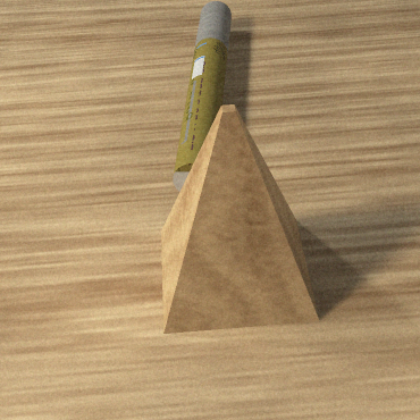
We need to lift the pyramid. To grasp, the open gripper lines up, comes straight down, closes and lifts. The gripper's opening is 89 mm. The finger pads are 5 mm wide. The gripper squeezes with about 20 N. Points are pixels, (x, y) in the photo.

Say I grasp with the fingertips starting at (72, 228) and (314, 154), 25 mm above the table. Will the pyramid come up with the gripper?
No
